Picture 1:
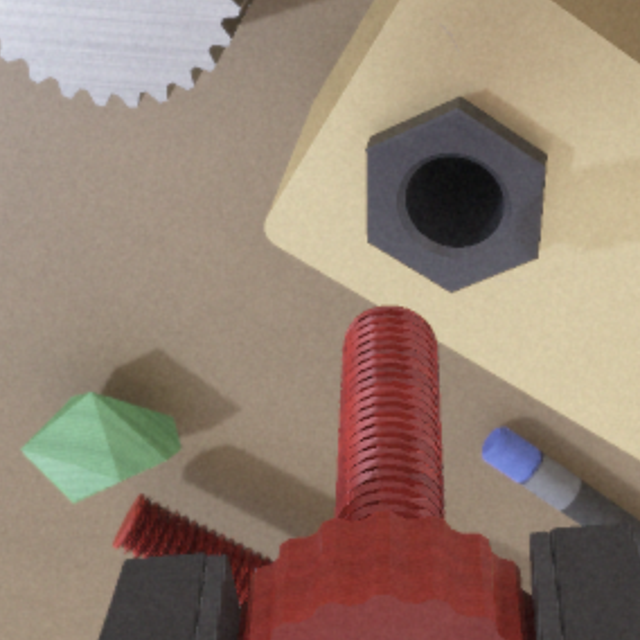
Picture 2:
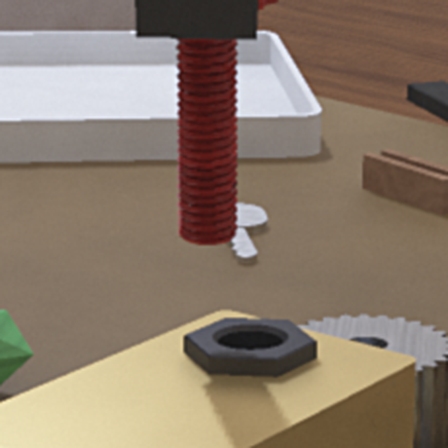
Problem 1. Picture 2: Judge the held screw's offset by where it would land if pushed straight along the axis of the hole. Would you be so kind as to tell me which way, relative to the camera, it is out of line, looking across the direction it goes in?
Away from the camera

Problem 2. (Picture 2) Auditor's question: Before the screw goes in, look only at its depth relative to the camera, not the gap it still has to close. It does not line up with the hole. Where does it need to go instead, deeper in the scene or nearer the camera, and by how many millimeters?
Nearer the camera, 7.0 mm

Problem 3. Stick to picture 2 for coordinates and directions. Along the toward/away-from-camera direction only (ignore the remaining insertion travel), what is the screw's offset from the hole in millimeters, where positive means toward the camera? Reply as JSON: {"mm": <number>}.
{"mm": -7.0}

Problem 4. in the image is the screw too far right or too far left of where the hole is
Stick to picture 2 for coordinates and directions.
too far left

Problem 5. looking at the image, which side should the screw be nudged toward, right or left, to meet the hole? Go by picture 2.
right

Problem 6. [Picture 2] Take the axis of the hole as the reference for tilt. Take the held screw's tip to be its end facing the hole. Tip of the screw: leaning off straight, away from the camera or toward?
Away
